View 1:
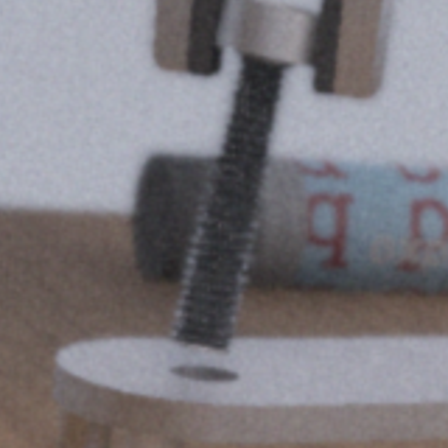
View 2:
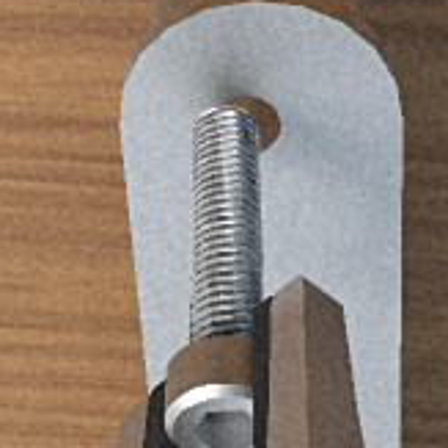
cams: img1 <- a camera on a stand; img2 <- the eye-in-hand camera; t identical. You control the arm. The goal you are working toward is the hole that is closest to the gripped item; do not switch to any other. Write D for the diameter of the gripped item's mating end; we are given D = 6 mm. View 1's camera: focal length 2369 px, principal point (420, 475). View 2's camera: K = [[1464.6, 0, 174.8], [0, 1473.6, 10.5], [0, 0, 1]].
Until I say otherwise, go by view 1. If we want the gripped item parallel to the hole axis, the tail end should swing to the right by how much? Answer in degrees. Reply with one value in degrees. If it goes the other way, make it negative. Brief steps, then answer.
Tip at (199, 348)
30 mm back along its center line: (274, 17)
If it were straight, that would be at (232, 10)
The difference has a component of 42.6 px to the right
At about 11.51 px/mm, that's 42.6 / 11.51 = 3.7 mm
Its tail end leans asin(3.7 / 30) = 7° that way, so its tip points to the left
So: -7
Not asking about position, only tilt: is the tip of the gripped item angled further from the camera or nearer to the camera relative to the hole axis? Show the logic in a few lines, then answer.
If it were straight, the gripped item would be seen about 78° from end-on
It's seen about 84° from end-on
Its tail end leans 84 - 78 = 6° further from the camera, so its tip points nearer to the camera
So: nearer
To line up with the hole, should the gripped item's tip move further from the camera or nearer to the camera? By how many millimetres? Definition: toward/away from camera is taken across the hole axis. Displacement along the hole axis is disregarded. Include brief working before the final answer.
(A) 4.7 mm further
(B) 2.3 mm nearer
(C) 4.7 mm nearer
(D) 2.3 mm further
View 1: tip at (199, 348), hole at (205, 373)
View 2: tip at (225, 128), hole at (245, 125)
Let g be the gap along the axis, d the offset away from view 1's camera, and s the offset to the right in view 1
s ≈ -0.7 mm
In view 1 it looks 2.2 mm out along the axis: 0.98 g + 0.22 d = 2.2
In view 2 it looks -1.8 mm across the axis (right is positive): 0.92 d - 0.39 s = -1.8
Solving: g = 2.8 mm, d = -2.3 mm
So: D
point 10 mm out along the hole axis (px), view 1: (216, 265)
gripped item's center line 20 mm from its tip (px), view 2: (227, 306)
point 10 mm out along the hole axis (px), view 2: (243, 193)
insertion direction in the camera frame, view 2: [0.06, -0.51, 0.86]
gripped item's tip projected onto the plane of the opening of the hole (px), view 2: (226, 110)
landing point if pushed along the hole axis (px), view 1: (196, 378)
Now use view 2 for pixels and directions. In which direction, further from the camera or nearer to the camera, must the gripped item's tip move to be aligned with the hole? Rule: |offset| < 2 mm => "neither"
neither
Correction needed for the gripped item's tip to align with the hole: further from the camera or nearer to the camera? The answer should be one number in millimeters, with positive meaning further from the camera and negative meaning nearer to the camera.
1.5
